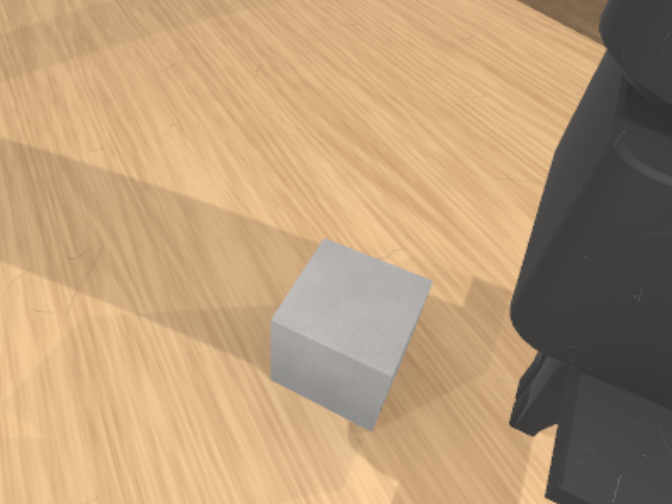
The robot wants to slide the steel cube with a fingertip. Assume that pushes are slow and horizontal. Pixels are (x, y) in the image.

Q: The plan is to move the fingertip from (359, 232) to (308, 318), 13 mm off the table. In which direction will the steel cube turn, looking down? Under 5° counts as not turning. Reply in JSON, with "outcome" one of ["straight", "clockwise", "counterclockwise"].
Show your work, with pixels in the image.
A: In the image, it goes mostly down.
The center of mass is at (347, 332). Projected to the push's height, it's at (345, 343).
The push's line passes left of the center of mass.
Pushing down, left of the center of mass, turns it counterclockwise.
Answer: {"outcome": "counterclockwise"}
